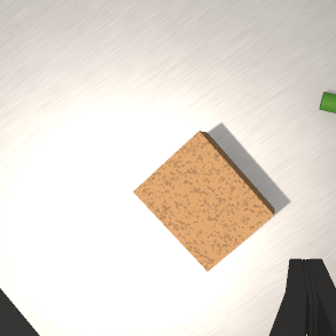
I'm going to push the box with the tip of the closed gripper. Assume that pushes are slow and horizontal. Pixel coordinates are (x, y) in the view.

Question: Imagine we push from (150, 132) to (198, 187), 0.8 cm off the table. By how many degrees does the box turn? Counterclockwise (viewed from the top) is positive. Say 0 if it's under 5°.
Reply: 0
